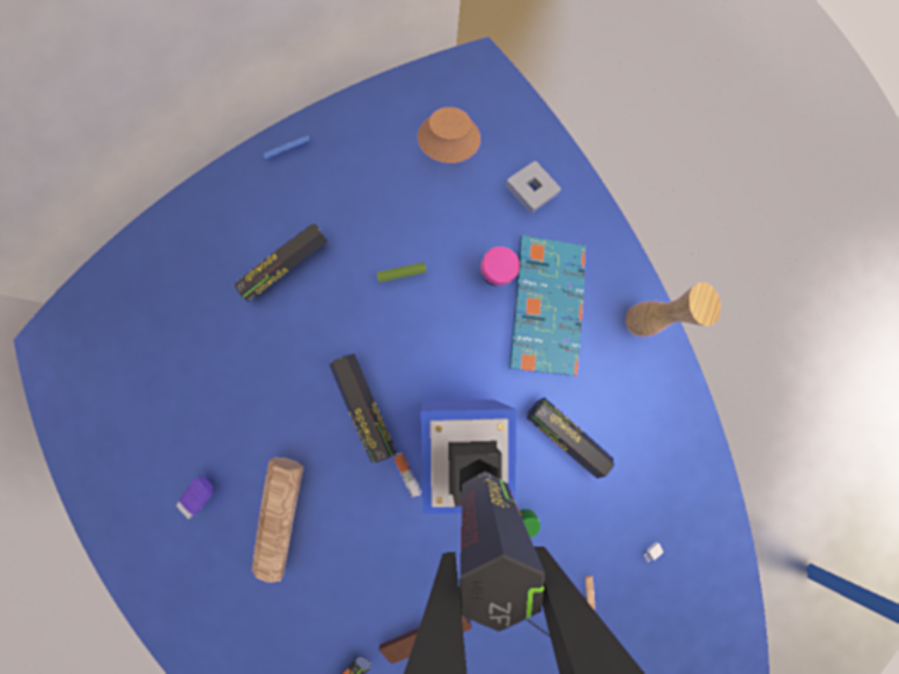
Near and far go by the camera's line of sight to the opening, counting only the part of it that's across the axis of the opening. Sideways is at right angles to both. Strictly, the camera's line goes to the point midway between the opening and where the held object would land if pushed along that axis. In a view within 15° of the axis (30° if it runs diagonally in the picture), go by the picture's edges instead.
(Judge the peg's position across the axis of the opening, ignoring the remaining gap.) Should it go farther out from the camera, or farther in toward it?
Farther out from the camera, 4 mm.
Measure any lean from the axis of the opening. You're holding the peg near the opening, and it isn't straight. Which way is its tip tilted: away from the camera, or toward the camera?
away
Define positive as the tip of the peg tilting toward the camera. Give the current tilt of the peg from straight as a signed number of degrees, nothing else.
-3
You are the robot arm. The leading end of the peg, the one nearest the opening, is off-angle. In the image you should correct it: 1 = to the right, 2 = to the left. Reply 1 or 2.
2
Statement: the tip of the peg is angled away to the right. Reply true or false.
true
